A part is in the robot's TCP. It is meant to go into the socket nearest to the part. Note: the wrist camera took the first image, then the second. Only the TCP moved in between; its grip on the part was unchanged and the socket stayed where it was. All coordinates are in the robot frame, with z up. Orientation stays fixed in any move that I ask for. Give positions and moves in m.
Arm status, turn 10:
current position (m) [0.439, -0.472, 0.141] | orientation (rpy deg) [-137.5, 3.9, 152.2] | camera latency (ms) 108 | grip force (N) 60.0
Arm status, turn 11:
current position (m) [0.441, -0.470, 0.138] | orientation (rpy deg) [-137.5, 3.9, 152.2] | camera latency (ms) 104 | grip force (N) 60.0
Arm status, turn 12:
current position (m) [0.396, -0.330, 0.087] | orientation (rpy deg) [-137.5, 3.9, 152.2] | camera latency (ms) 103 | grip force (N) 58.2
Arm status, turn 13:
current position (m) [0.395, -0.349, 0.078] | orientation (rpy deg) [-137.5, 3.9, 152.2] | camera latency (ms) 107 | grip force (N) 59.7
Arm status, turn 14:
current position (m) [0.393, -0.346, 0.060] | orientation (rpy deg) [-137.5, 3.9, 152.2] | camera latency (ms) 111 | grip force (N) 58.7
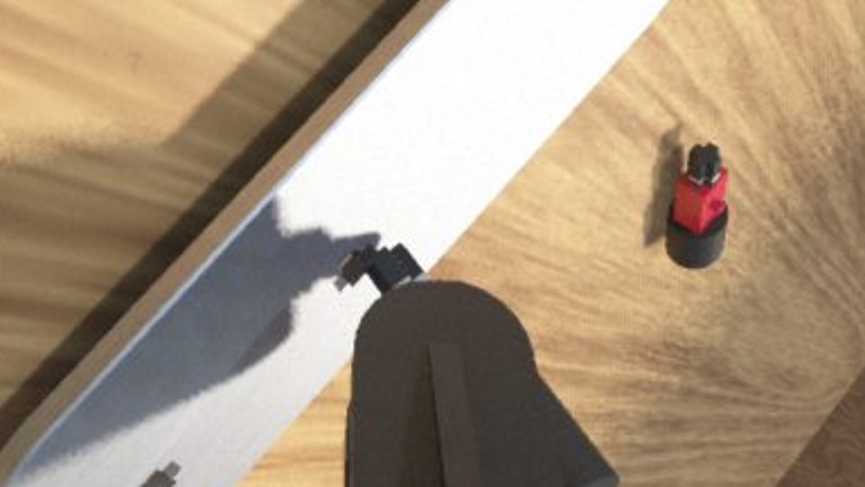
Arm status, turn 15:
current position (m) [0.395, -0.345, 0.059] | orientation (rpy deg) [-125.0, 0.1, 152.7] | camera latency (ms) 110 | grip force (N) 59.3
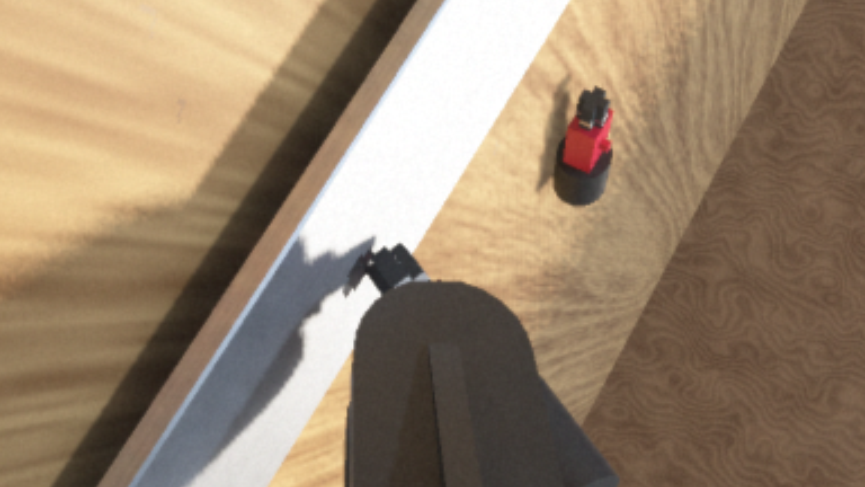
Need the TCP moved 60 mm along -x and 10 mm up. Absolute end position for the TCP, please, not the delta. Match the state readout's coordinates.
[0.335, -0.345, 0.069]
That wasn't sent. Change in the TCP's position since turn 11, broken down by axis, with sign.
[-0.046, 0.125, -0.079]
